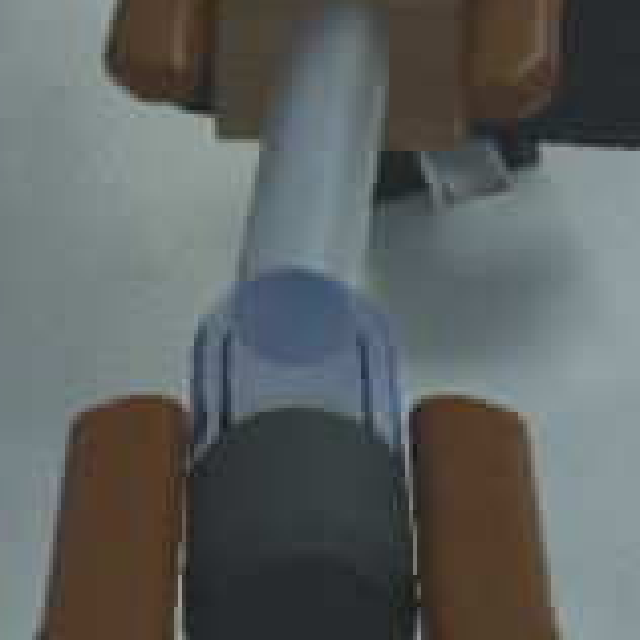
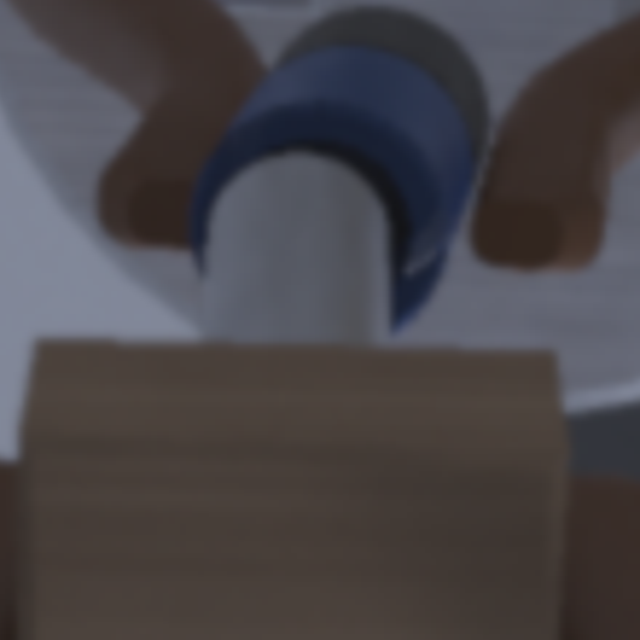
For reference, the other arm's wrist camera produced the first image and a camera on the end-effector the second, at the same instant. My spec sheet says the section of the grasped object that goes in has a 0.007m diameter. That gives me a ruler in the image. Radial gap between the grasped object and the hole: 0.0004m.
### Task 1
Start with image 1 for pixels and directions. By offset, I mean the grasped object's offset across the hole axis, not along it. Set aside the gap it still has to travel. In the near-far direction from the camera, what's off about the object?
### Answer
It's too far from the camera.
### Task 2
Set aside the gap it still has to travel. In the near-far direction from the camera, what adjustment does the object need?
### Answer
Move it nearer the camera.
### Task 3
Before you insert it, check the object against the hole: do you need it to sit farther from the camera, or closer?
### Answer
Closer
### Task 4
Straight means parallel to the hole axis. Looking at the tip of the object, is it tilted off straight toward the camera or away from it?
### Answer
Away
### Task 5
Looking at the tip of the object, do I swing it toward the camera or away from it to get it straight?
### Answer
Toward
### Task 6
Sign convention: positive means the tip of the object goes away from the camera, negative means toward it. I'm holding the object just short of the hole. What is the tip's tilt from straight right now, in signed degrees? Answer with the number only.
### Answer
8
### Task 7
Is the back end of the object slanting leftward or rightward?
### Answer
It slants rightward.
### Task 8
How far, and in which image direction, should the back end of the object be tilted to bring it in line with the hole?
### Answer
7° to the left
